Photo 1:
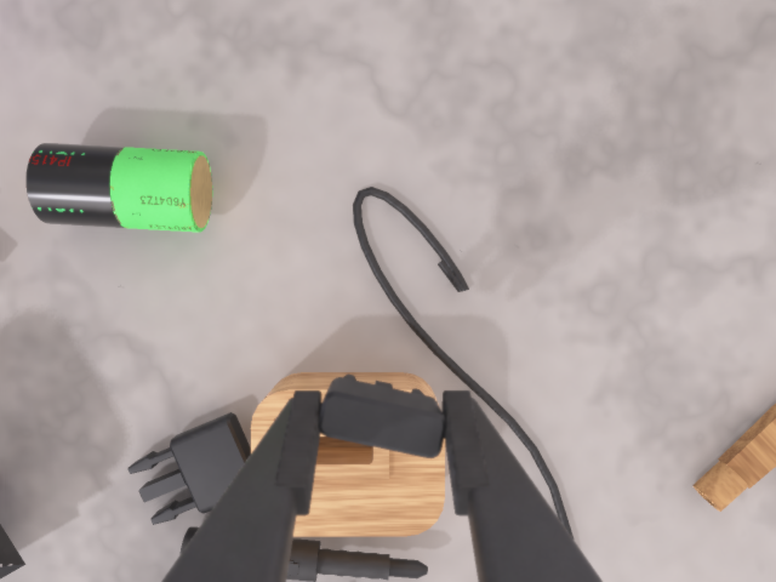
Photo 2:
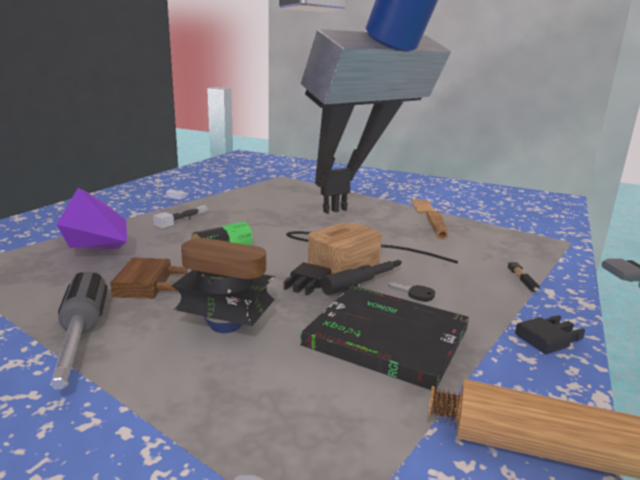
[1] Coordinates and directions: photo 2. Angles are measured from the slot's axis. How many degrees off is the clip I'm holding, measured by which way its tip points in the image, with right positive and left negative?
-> 2°

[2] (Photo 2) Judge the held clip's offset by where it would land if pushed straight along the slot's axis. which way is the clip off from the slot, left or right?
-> left

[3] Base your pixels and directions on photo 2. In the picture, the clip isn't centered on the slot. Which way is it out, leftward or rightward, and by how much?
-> Leftward, 3.4 mm

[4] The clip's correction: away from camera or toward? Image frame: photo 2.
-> Toward the camera.

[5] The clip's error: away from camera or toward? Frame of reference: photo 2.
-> Away from the camera.

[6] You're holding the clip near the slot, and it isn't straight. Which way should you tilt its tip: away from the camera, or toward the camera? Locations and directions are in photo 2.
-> away

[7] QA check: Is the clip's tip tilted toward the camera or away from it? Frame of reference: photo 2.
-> The tip is tilted 2° toward the camera.
